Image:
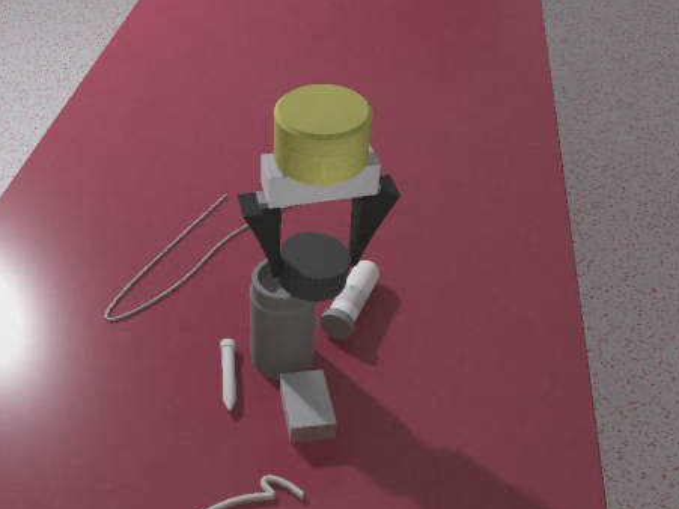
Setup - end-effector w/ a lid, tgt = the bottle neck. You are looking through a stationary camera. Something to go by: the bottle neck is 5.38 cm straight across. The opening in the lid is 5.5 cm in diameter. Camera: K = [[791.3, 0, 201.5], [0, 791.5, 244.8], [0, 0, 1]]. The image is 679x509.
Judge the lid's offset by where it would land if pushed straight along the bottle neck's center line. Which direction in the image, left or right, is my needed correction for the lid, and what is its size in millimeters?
Left, 23.8 mm

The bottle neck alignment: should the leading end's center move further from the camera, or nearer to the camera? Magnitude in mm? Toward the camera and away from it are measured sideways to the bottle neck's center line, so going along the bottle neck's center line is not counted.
6.0 mm further

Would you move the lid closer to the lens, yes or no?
No

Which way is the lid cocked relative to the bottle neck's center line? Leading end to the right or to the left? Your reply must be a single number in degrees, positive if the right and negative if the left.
-5.7

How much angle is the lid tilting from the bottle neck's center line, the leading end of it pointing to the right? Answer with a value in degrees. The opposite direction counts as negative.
-5.7
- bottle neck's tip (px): (283, 276)
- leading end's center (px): (311, 277)
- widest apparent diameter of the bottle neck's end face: 60 px
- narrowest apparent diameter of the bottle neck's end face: 42 px
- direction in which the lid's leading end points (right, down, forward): [-0.04, 0.76, 0.65]
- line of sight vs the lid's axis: 47.8°
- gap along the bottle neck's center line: 5.5 mm
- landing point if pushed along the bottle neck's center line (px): (311, 282)
